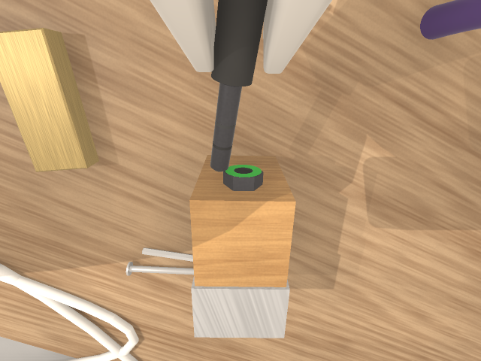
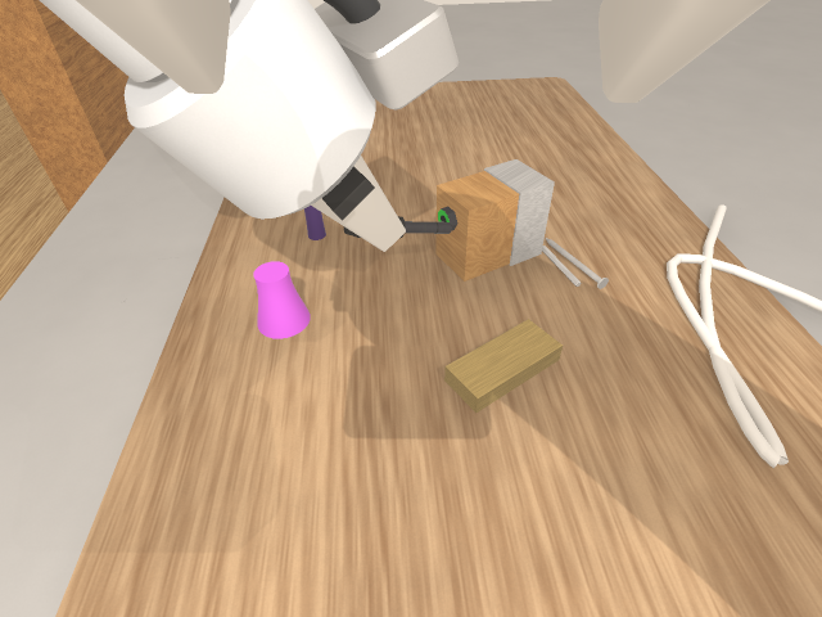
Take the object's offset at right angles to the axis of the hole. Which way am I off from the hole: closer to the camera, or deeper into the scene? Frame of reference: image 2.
Closer to the camera.

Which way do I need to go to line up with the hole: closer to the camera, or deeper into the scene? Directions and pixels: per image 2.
Deeper into the scene.

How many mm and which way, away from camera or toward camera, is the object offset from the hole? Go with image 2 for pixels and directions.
6.7 mm toward the camera.

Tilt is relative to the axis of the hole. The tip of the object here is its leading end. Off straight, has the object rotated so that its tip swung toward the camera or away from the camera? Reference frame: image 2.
Away from the camera

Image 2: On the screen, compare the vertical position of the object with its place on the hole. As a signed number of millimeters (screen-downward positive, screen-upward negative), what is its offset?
+5.0 mm

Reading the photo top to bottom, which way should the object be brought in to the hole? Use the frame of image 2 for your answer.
Toward the top

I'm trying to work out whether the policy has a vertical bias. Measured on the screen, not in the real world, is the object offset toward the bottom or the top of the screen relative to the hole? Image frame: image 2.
Bottom

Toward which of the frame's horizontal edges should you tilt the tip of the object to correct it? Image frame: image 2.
Toward the top edge

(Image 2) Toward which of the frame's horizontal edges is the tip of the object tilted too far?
Toward the bottom edge
